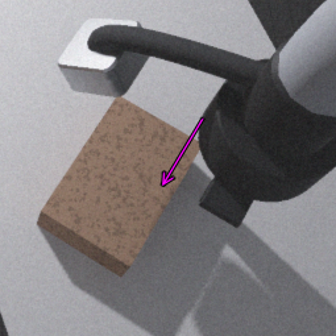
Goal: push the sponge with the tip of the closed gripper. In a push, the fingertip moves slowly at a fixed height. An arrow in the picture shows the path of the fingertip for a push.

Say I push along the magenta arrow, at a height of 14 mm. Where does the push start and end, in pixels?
From [202, 118] to [163, 184]

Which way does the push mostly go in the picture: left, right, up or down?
down

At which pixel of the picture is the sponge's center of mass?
[119, 184]

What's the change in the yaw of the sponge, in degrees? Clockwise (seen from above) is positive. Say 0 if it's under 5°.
16
